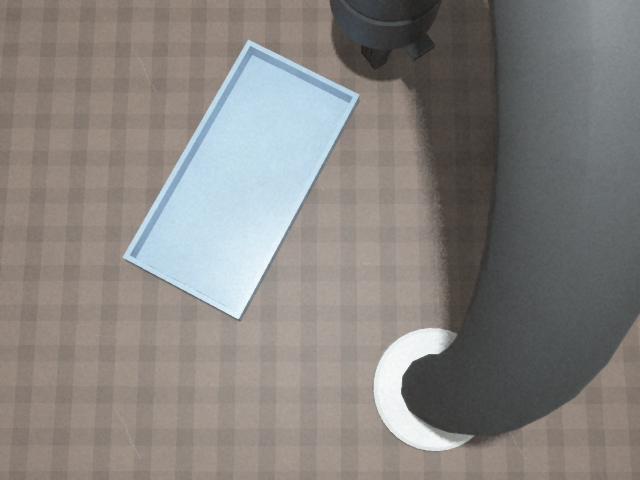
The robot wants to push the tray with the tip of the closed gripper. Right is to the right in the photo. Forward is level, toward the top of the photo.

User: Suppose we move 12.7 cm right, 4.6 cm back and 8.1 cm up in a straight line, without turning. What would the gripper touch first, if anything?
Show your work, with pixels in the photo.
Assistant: Path of the gripper's tip: (373, 56) to (568, 68)
Height above the table: 1.1 cm to 9.2 cm
Nothing is in the way.
Answer: Nothing
